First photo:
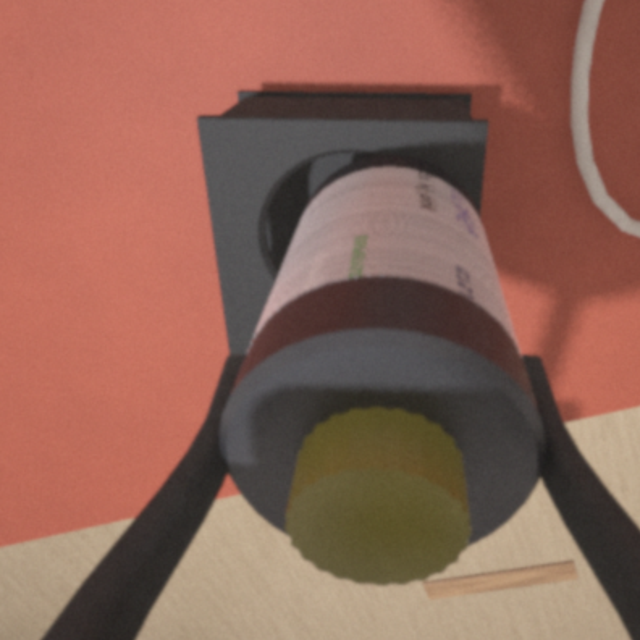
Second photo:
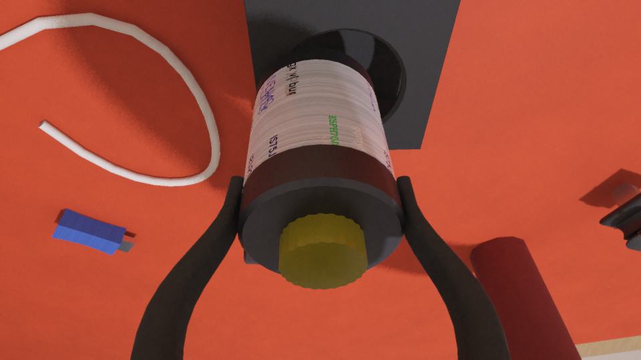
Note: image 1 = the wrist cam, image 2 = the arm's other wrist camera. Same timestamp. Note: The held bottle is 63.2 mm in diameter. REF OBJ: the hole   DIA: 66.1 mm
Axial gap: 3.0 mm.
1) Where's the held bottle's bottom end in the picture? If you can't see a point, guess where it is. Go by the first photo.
(391, 236)
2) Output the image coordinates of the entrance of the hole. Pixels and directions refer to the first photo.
(353, 241)
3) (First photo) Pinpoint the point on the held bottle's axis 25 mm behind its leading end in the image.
(389, 275)
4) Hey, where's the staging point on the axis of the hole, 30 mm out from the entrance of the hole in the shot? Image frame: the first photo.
(344, 286)
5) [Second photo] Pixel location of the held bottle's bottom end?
(315, 100)
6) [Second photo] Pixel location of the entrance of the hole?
(341, 90)
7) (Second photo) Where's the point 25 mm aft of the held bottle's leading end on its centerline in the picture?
(316, 129)
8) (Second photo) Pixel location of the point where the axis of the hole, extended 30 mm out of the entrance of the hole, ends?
(345, 127)
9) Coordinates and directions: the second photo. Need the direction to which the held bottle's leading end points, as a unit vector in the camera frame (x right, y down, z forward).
[-0.04, -0.72, 0.69]
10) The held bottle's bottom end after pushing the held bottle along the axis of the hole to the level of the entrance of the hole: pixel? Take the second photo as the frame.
(315, 97)
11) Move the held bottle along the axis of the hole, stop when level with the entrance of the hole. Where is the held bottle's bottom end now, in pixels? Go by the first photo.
(391, 232)
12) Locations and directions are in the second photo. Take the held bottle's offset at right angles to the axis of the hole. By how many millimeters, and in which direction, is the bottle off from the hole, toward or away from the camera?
2.6 mm away from the camera
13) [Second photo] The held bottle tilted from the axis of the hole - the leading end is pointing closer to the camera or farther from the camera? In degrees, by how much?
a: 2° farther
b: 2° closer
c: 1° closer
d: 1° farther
a
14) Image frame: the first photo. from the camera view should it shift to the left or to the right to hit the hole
to the left
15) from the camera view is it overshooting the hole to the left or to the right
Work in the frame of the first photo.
to the right
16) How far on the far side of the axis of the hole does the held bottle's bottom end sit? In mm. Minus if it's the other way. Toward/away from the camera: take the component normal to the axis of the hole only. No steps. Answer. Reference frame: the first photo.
-5.5
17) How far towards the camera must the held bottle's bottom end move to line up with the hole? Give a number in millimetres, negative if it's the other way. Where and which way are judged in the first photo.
-5.5
